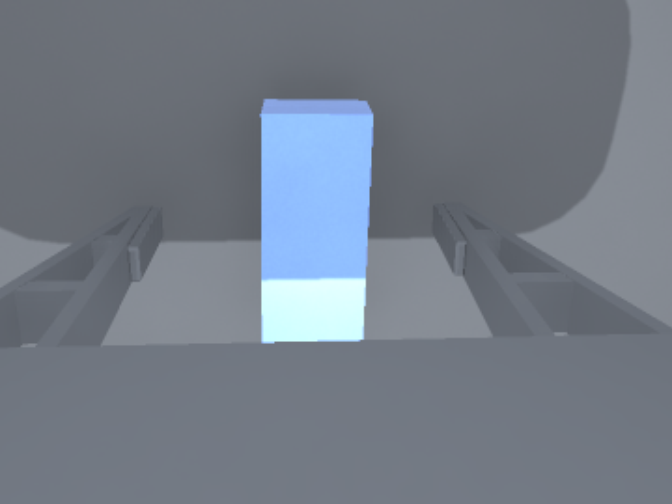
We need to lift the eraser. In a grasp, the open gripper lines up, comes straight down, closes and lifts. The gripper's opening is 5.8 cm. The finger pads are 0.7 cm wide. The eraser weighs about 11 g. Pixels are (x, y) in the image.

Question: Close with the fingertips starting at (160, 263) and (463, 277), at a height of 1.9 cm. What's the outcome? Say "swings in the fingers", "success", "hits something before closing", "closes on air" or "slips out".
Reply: closes on air
